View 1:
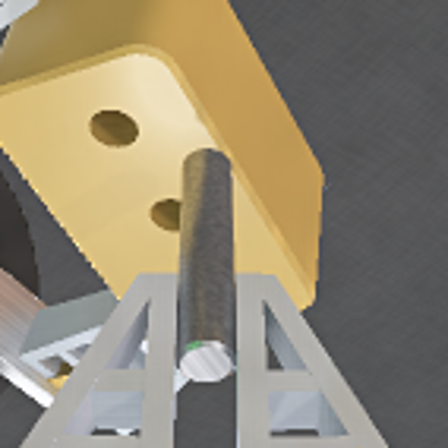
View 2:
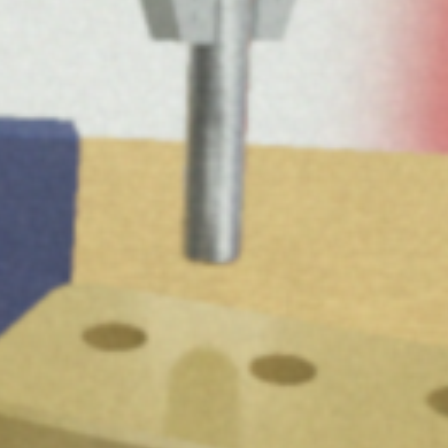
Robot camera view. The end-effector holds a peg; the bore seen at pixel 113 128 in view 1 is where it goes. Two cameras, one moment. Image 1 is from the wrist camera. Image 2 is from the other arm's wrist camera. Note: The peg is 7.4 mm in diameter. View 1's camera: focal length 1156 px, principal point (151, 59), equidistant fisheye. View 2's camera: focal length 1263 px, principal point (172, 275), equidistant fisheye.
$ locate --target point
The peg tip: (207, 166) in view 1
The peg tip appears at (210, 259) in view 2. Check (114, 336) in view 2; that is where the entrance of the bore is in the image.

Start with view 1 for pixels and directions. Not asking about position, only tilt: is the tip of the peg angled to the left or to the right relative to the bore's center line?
left

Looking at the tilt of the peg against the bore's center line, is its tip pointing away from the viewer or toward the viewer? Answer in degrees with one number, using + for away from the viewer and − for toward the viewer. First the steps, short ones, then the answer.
If it were straight, the peg would be seen about 45° from end-on
It's seen about 37° from end-on
Its tail end leans 45 - 37 = 8° toward the viewer, so its tip points away from the viewer
Final answer: 8
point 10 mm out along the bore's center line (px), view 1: (101, 174)
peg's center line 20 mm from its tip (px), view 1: (206, 256)
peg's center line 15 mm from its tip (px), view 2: (215, 135)
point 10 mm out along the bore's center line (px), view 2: (116, 256)
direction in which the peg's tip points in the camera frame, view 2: [-0.03, 0.97, 0.23]
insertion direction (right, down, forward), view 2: [-0.04, 0.92, 0.39]
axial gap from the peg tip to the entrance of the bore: 5.9 mm
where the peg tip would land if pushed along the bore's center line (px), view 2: (208, 303)
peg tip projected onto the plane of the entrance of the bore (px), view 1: (211, 139)
